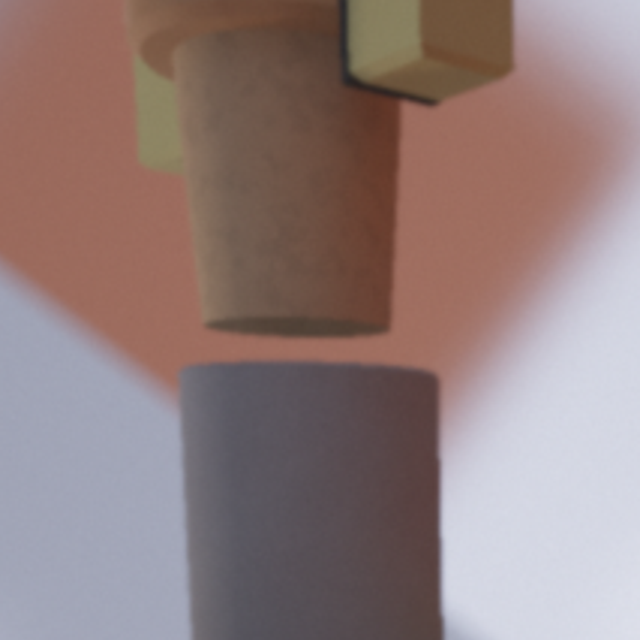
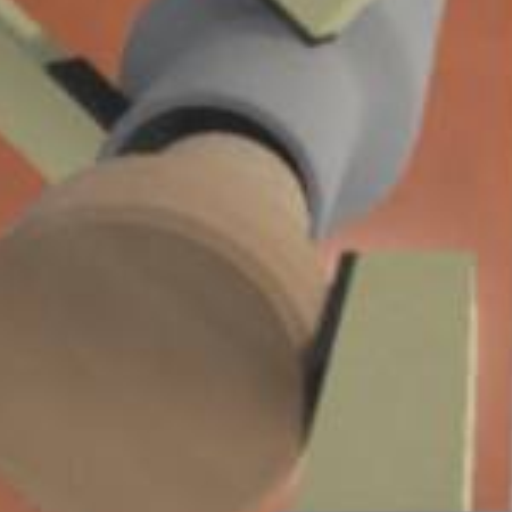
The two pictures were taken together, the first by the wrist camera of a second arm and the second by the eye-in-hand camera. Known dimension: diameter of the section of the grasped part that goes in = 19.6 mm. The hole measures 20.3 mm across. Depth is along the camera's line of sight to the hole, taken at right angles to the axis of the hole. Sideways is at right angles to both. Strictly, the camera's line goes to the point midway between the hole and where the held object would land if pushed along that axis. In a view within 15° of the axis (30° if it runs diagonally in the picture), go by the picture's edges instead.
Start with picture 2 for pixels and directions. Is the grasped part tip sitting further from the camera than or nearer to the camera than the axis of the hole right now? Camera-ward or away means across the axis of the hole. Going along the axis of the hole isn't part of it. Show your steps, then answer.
Picture 2: tip at [220, 218], hole at [207, 204]
Picture 1: tip at [298, 328], hole at [311, 371]
Let g be the gap along the axis, d the offset away from picture 2's camera, and s the offset to the right in picture 2
s ≈ 1.8 mm
In picture 2 it looks 0.5 mm out along the axis: 0.38 g + 0.93 d - 0.02 s = 0.5
In picture 1 it looks 3.9 mm out along the axis: 1.0 g - 0.08 s = 3.9
Solving: g = 4.0 mm, d = -1.1 mm
Final answer: nearer
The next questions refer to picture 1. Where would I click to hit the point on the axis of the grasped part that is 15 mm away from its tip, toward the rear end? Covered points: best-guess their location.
[292, 158]
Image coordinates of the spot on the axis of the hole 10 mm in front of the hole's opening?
[307, 259]
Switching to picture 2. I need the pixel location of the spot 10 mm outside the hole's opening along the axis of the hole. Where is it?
[186, 239]
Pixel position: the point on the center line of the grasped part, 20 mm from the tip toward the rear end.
[175, 299]
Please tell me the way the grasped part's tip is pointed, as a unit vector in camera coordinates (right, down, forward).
[0.01, -0.35, 0.94]
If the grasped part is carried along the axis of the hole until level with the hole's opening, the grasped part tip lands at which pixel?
[228, 204]
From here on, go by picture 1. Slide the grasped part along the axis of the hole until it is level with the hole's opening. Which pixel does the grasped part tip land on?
[300, 373]
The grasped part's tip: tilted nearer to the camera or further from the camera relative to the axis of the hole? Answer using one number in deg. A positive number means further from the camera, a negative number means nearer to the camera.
0
